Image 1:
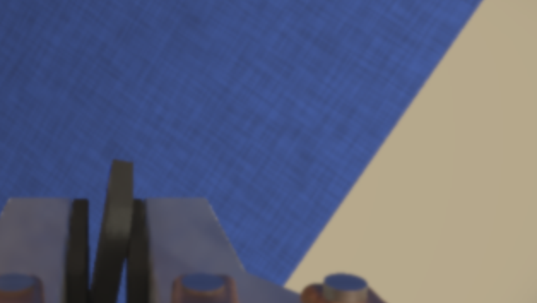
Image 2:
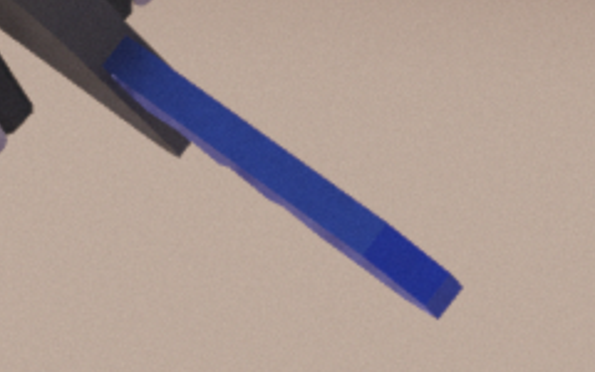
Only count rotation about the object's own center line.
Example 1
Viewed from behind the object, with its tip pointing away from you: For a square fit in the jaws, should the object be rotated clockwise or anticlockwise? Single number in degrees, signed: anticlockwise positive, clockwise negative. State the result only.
9
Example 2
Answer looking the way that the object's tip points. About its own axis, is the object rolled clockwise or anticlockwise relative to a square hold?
clockwise
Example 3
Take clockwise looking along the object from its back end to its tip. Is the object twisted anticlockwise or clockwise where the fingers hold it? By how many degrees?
clockwise, 9°
